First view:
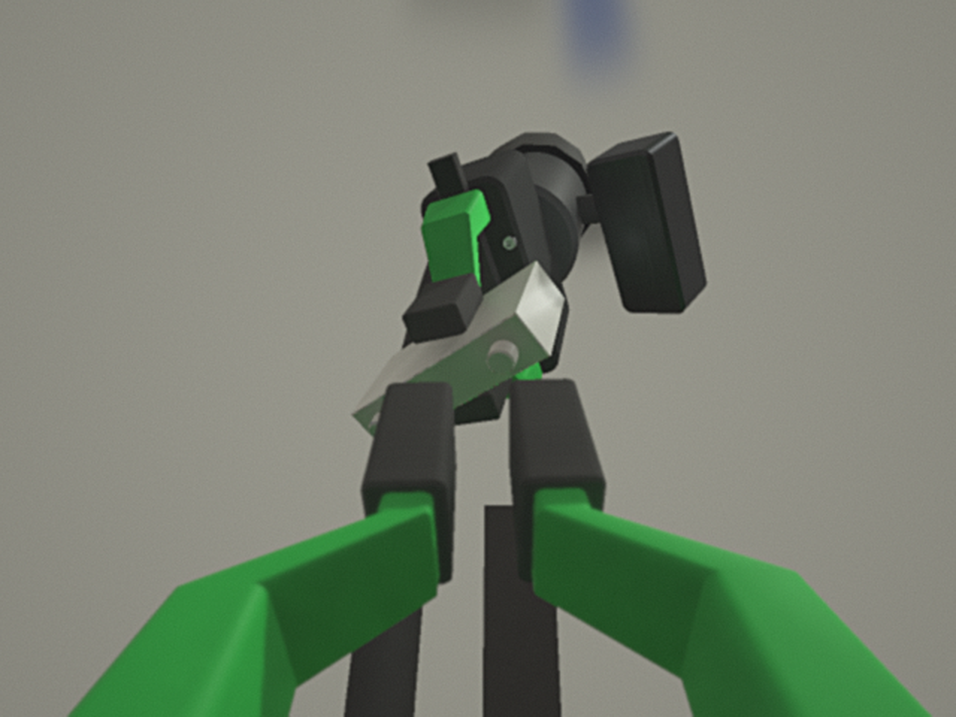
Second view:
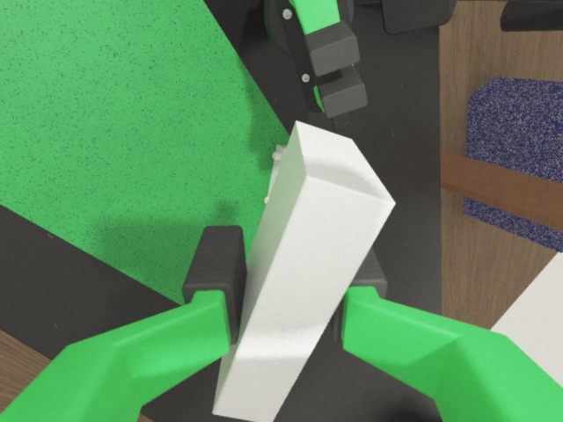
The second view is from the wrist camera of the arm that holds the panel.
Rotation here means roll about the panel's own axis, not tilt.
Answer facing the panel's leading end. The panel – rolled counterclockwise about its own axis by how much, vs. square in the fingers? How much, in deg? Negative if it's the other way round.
20
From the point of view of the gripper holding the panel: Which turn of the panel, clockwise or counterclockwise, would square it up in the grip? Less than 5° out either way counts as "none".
Counterclockwise
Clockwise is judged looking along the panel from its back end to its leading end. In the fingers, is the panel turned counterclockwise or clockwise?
Clockwise
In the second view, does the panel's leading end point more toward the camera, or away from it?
Away
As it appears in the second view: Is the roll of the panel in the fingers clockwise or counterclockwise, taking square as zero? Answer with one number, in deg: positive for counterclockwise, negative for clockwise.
-20
